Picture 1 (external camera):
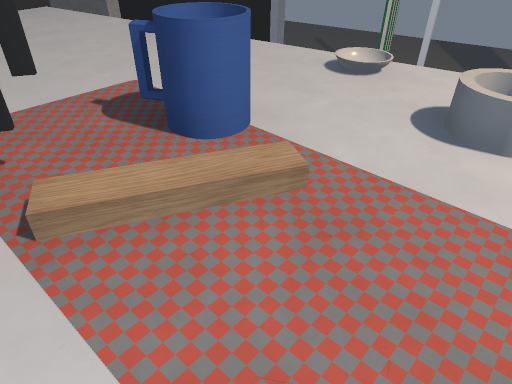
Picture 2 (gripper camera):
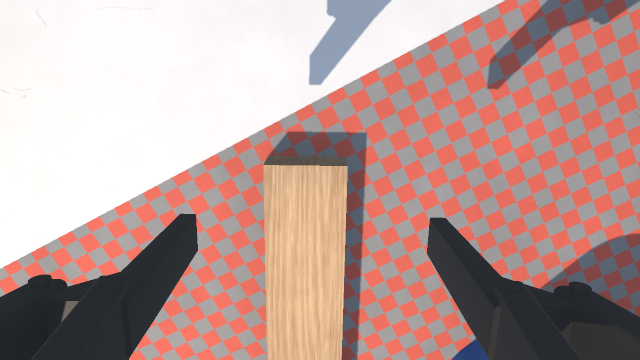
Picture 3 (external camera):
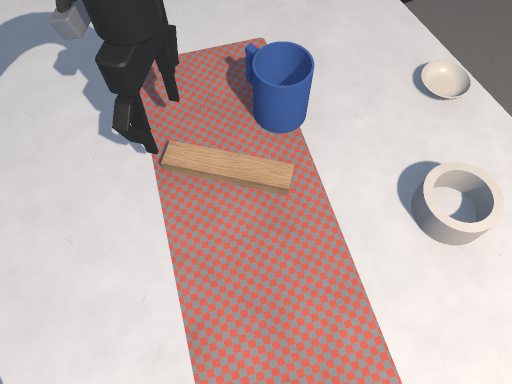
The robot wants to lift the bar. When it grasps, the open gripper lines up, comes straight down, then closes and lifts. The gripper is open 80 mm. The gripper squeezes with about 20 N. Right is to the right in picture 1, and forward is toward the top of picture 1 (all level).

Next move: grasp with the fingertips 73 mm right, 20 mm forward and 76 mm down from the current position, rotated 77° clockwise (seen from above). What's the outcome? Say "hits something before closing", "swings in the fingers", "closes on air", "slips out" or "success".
hits something before closing
